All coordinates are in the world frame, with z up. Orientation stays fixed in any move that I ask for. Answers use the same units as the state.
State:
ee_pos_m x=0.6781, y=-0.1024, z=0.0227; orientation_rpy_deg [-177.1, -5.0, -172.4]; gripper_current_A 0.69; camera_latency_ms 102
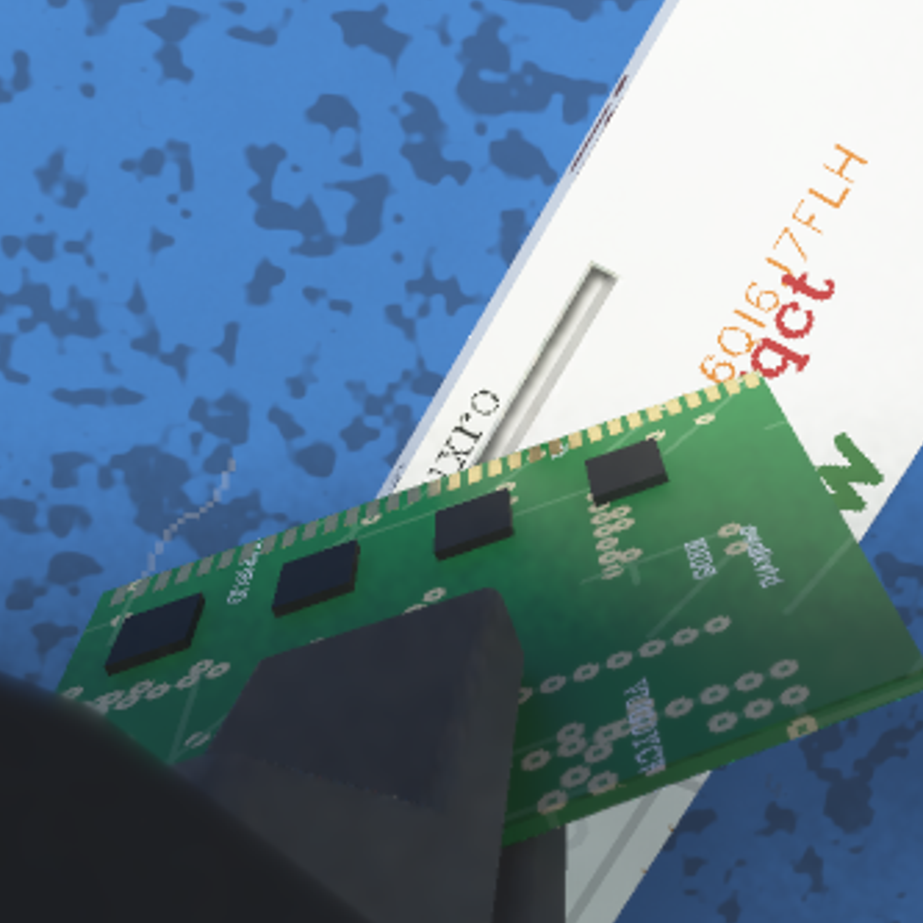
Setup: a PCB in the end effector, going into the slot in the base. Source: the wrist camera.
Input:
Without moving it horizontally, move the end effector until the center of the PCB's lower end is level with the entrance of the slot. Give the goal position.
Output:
x=0.6781, y=-0.1024, z=0.0184
